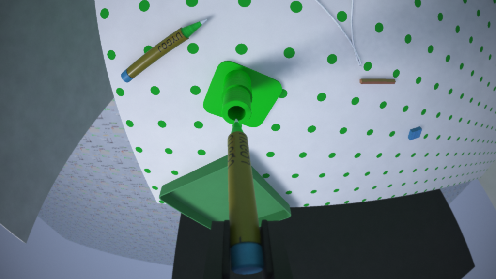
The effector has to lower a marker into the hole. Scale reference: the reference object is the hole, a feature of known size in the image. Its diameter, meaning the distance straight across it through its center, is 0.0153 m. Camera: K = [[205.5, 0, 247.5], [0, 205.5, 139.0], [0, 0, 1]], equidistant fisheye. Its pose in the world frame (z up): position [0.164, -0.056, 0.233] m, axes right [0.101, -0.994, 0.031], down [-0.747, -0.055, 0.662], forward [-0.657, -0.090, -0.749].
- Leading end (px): (236, 119)
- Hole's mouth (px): (236, 113)
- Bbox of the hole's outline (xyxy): [227, 105, 245, 120]
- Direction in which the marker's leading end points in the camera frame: [-0.08, -0.62, 0.78]
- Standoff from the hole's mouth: 0.0092 m
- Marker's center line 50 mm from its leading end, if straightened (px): (235, 166)
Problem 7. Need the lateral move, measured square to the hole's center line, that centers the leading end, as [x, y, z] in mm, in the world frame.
[-0.3, -0.1, 0.0]
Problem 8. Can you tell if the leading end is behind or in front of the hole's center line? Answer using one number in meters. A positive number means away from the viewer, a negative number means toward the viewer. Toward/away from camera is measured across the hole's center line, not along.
-0.0003
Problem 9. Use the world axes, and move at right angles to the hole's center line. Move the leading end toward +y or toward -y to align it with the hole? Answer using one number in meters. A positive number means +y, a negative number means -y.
-0.0001
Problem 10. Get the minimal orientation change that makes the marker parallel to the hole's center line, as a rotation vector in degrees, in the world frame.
[-3, -3, 0]
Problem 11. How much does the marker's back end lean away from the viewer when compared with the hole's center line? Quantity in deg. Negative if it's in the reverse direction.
-3
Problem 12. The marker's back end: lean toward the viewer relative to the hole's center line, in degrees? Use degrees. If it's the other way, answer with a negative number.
3
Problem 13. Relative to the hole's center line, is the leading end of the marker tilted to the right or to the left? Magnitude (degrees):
Left, 3°
